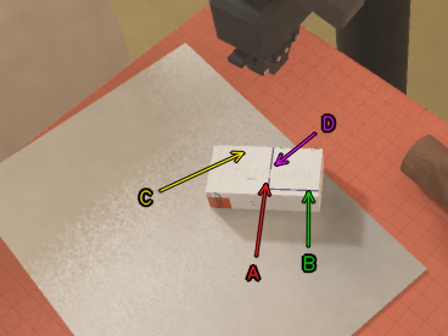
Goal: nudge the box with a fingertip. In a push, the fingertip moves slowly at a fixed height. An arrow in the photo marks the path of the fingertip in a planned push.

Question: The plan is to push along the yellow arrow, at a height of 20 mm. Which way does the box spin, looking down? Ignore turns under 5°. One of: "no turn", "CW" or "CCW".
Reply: CW

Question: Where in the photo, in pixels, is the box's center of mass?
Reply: (266, 178)

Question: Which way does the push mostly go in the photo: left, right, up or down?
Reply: right

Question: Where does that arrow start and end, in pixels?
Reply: From (160, 190) to (242, 152)
